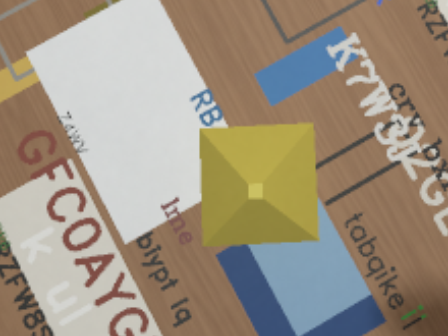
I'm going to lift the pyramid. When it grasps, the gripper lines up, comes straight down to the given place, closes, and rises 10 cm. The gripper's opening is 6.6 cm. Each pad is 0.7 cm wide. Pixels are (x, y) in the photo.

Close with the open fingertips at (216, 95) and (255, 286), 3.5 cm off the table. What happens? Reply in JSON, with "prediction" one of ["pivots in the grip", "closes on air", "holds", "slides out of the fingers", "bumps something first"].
{"prediction": "closes on air"}
